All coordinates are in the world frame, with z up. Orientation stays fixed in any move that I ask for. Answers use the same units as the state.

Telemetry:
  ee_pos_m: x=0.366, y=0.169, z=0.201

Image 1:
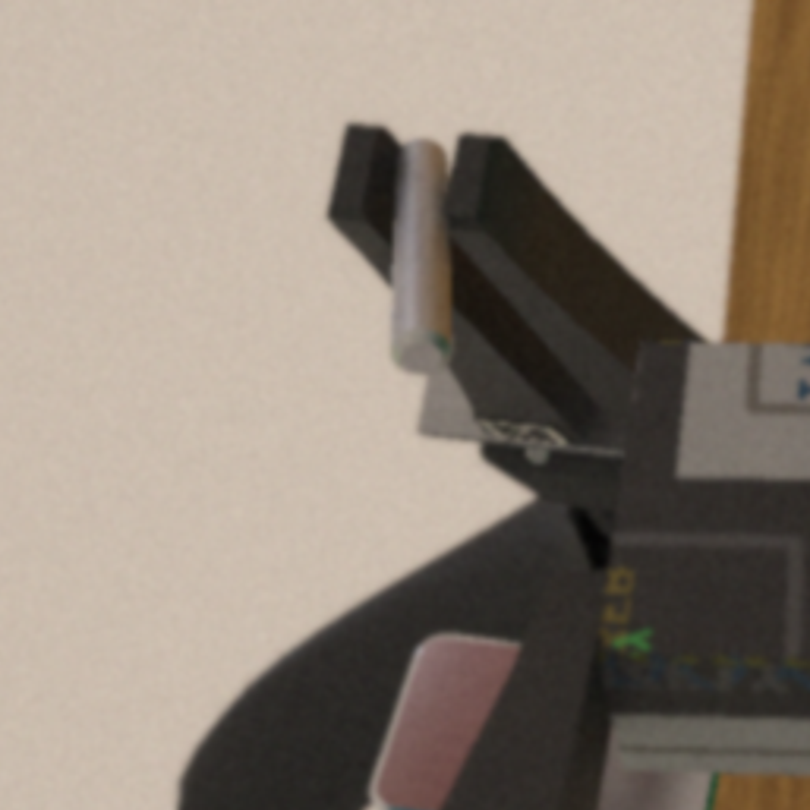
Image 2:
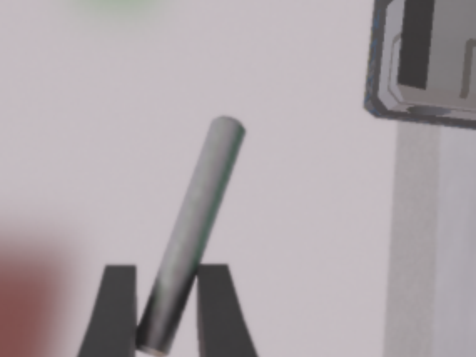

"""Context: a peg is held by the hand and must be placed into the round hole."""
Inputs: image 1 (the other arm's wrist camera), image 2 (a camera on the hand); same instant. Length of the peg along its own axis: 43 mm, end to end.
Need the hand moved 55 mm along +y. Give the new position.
x=0.366, y=0.224, z=0.201
